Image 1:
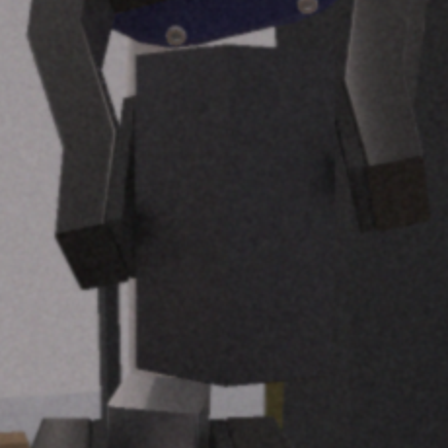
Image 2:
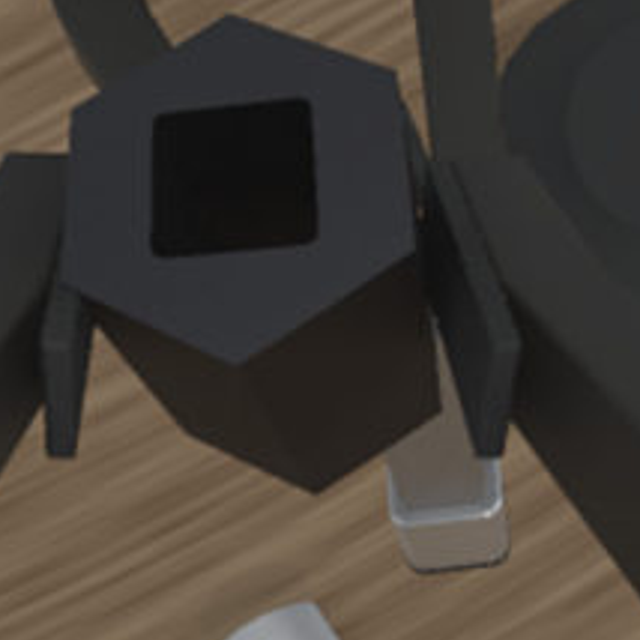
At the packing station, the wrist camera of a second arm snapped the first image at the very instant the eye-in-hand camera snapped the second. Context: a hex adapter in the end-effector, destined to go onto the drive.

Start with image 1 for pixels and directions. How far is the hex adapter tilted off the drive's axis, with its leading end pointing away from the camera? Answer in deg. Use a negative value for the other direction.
-7

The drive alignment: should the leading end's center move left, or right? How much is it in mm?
10.6 mm left

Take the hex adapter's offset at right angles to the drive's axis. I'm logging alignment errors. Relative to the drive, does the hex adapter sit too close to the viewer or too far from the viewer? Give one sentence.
It sits too far from the viewer.

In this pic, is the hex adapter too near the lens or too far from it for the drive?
Too far

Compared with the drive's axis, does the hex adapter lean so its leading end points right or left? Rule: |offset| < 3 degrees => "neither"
neither

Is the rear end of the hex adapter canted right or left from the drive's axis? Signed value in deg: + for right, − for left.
-1

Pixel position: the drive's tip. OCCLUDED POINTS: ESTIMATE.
x=161, y=392

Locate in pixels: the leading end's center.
x=236, y=361

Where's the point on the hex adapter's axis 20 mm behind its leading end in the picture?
x=239, y=225

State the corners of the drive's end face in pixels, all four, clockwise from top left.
x=127, y=373, x=212, y=380, x=200, y=414, x=106, y=405

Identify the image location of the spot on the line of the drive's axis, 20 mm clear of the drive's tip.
x=164, y=254

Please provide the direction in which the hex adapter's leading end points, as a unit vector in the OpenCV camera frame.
[0.00, 1.00, 0.07]

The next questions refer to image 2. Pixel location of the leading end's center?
x=310, y=357

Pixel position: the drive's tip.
x=397, y=292

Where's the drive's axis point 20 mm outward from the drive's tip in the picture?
x=372, y=197

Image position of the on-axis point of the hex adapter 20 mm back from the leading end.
x=280, y=289

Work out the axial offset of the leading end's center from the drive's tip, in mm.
2.6

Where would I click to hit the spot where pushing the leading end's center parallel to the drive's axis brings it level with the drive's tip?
x=314, y=367

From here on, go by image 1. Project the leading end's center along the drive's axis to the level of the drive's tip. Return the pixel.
x=235, y=377
